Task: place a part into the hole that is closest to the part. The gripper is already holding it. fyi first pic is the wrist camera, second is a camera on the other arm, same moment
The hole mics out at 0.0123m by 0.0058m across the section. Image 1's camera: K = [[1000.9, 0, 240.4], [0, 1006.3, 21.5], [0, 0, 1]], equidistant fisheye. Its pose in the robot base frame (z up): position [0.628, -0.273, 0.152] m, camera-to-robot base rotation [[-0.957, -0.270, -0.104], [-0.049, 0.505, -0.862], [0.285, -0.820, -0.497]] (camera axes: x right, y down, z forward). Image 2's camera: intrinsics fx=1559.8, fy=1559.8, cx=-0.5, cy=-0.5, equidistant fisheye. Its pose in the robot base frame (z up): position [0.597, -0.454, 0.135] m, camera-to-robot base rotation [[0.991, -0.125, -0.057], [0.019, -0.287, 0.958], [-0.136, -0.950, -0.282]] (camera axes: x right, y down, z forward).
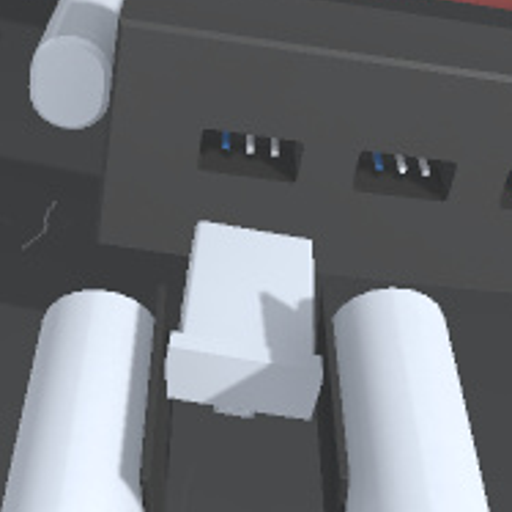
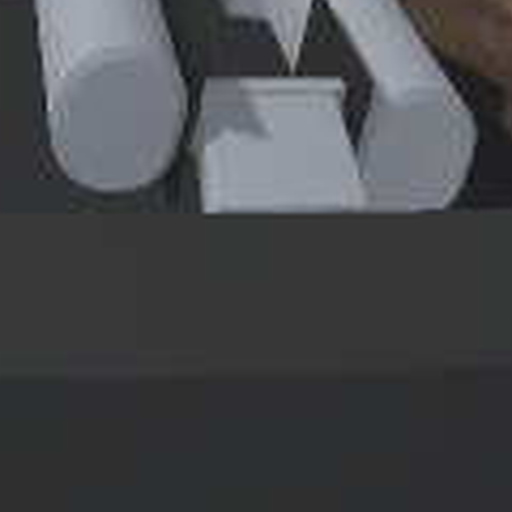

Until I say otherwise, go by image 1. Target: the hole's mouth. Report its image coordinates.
(250, 156)
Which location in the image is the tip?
(250, 250)
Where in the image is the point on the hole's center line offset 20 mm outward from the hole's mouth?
(250, 254)
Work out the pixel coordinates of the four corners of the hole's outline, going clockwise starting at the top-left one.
(202, 128), (305, 142), (296, 183), (196, 169)
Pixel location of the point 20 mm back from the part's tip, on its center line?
(241, 381)
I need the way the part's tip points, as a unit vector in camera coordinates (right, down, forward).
[0.05, -0.38, 0.92]
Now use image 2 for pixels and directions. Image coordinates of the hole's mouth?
(337, 399)
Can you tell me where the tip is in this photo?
(291, 238)
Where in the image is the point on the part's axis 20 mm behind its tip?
(263, 111)
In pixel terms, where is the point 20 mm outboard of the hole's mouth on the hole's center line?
(290, 233)
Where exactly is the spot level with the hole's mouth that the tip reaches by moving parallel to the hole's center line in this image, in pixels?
(336, 399)
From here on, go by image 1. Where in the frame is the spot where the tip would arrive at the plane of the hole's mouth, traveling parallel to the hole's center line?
(250, 156)
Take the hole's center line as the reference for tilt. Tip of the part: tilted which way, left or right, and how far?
2° to the right
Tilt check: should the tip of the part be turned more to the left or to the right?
left
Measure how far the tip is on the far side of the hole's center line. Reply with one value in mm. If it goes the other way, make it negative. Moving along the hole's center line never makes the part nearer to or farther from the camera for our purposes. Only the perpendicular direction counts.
0.0
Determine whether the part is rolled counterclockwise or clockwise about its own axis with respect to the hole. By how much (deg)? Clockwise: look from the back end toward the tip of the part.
Clockwise, 1°
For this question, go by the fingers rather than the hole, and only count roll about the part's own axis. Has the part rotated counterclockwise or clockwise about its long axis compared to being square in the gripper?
Clockwise
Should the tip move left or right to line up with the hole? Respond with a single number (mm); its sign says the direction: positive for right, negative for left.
-0.1
